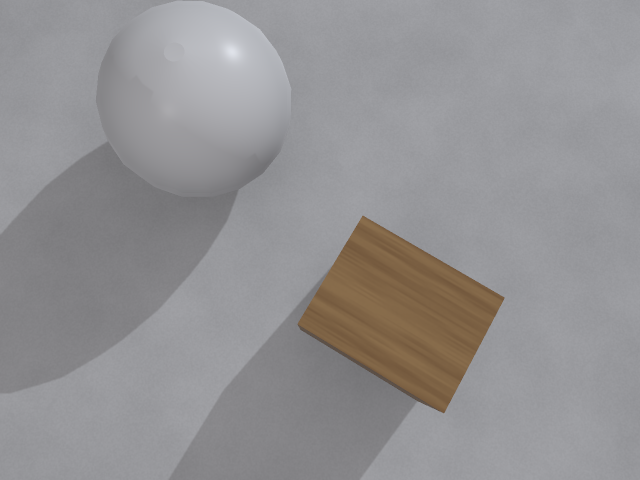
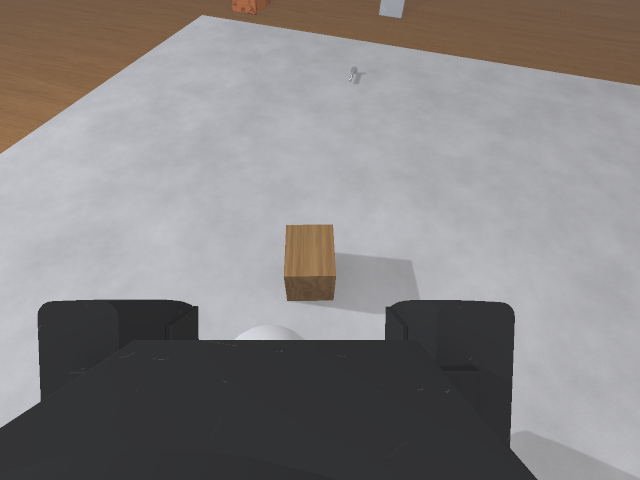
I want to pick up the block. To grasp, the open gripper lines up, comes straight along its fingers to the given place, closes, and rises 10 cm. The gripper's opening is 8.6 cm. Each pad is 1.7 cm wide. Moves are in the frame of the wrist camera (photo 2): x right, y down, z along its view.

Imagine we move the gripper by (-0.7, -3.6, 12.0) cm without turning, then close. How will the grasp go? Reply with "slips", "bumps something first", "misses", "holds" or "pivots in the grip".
holds

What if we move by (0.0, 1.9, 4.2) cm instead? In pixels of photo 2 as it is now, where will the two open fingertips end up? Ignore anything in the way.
(225, 336) and (370, 336)

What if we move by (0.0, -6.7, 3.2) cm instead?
(220, 189) and (373, 190)

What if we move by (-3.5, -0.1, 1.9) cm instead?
(145, 312) and (311, 313)

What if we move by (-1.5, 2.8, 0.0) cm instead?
(166, 384) and (353, 383)

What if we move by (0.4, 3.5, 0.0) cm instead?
(207, 399) and (393, 399)

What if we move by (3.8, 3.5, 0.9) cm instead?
(284, 391) and (458, 390)

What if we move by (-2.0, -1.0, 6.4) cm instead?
(204, 283) and (335, 283)

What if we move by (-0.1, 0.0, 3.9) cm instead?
(222, 306) and (369, 306)
